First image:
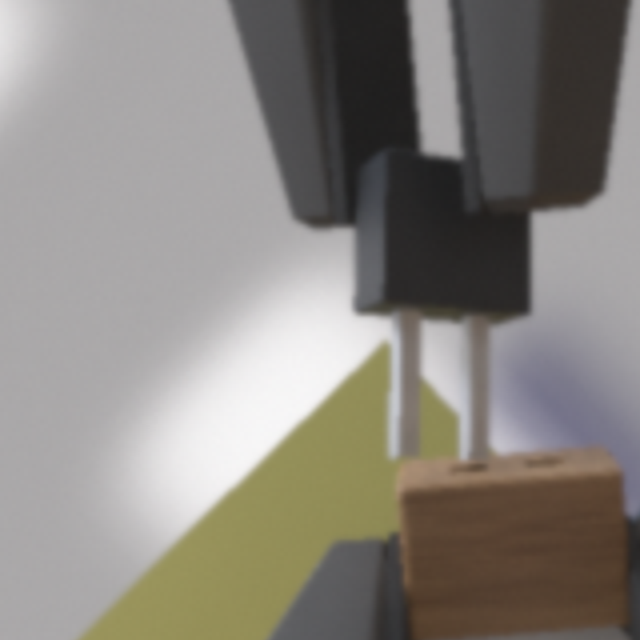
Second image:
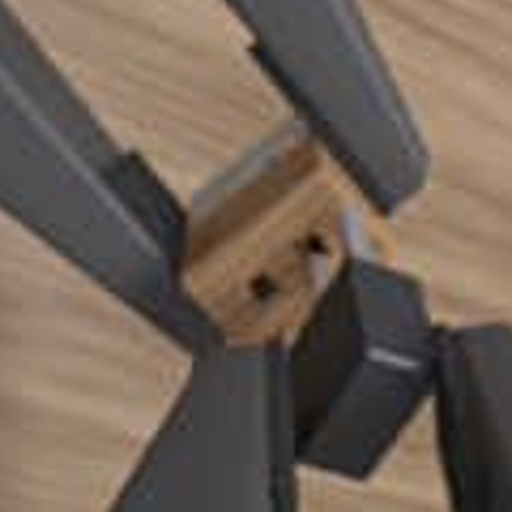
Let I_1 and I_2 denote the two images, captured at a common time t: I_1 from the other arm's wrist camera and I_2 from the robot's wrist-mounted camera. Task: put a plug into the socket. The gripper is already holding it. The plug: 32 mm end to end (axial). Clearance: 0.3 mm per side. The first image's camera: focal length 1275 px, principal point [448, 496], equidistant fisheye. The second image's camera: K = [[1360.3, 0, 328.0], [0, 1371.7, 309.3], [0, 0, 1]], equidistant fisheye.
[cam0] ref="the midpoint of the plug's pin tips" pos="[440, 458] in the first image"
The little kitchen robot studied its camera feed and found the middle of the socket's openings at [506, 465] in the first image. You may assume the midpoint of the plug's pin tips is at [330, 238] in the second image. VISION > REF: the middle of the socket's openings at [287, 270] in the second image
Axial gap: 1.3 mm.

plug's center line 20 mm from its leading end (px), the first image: [442, 272]
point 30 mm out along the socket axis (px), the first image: [484, 180]
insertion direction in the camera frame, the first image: [0.08, 0.97, 0.21]
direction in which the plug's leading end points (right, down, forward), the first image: [-0.01, 1.00, -0.03]
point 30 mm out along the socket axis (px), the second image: [292, 388]
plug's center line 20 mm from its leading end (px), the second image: [352, 347]
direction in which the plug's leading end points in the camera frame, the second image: [-0.12, -0.63, 0.77]
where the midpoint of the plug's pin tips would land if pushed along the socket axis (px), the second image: [329, 234]
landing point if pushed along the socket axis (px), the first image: [441, 470]
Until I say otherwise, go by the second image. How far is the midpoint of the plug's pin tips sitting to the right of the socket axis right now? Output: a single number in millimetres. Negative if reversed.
5.6
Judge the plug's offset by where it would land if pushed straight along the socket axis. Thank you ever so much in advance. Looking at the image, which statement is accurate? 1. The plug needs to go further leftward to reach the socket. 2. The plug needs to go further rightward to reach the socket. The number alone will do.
1
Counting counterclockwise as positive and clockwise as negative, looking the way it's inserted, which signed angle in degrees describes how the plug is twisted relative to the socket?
24°
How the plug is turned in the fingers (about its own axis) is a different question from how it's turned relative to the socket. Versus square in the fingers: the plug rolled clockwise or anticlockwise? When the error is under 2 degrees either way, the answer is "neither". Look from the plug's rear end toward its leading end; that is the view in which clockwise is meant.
clockwise
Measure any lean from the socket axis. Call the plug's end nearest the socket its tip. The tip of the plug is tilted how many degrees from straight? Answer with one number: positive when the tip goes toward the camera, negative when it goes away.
+14°
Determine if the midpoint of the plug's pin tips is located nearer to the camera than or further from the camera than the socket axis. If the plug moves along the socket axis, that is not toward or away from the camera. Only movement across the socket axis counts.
nearer
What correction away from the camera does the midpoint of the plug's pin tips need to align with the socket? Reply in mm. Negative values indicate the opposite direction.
4.2
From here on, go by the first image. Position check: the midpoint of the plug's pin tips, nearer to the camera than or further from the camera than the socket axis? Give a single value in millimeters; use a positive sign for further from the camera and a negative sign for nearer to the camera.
-0.2
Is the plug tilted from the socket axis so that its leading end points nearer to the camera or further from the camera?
nearer
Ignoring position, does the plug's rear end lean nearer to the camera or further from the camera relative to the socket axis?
further
